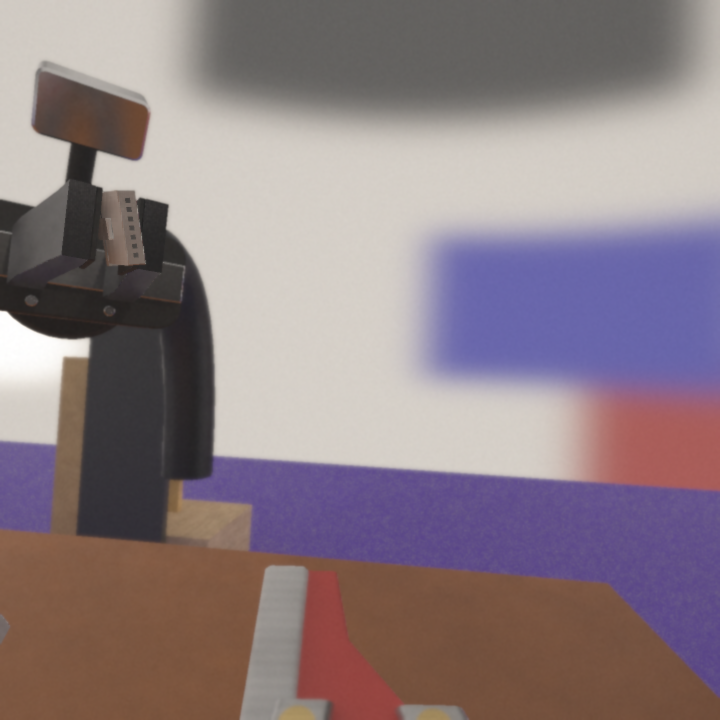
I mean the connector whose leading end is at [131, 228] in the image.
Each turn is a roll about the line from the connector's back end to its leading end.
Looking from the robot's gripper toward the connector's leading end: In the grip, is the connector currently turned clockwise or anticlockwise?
Clockwise
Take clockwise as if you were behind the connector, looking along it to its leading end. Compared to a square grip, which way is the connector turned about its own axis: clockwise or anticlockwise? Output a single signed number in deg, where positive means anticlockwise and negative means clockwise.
-16
